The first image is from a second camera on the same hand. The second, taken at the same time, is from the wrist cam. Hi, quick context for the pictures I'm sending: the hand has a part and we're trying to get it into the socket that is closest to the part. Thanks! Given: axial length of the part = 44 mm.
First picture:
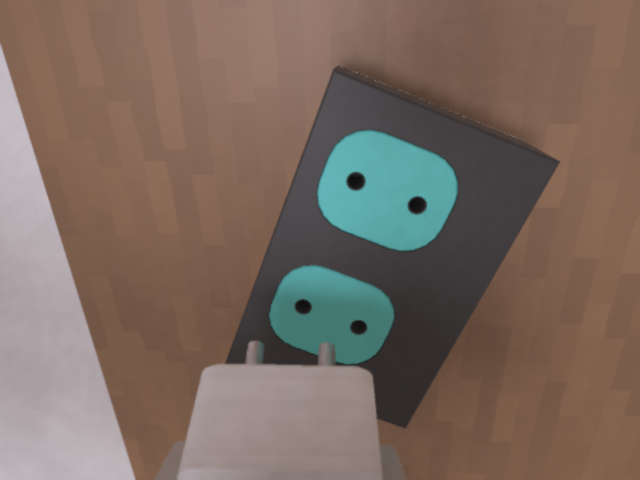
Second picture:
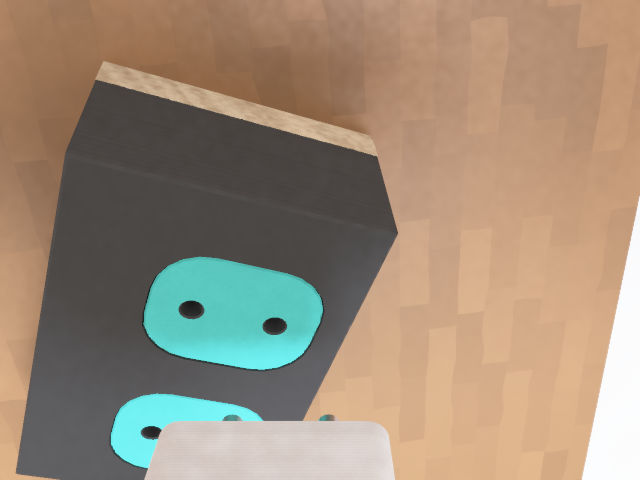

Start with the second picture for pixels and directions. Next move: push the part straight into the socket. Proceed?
No. Swing the part's rear end 5° to the right and 16° further from the camera, pivoting on its tip. Turn it 19° clockwise, as seen from its rear end. Shift the part 9.7 mm to the left and 4.6 mm nearer to the camera. Then guide it straight in.
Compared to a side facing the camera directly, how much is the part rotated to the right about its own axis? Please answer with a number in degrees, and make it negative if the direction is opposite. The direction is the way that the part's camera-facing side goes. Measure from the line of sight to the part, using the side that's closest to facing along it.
-5
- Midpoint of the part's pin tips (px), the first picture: (291, 345)
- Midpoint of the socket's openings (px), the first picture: (331, 317)
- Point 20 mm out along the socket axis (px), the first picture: (327, 352)
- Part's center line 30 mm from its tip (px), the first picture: (285, 449)
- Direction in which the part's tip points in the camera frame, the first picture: [0.00, -0.61, 0.79]
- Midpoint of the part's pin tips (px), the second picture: (280, 421)
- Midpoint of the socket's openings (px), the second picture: (233, 318)
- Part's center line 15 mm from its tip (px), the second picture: (276, 473)
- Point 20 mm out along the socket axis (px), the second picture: (231, 388)
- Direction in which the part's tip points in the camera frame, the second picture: [0.00, -0.37, 0.93]
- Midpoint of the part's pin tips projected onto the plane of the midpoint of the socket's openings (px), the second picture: (277, 332)
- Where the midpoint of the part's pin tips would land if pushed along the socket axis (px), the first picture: (301, 301)
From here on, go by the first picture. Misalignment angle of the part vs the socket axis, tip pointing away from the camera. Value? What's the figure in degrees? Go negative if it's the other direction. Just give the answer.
-15
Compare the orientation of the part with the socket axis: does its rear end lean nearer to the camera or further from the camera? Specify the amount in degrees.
Further, 15°
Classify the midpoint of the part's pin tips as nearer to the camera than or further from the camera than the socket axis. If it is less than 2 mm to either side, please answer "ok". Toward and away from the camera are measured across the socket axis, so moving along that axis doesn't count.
Nearer
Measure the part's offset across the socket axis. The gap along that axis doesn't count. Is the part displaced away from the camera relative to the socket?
No
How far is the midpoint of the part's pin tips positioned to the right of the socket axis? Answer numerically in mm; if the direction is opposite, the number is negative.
-10.0
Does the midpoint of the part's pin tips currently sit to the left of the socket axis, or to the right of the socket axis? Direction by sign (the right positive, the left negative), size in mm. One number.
-10.0
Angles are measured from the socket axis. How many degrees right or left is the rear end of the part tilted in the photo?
6° right.
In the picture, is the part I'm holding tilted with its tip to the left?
Yes
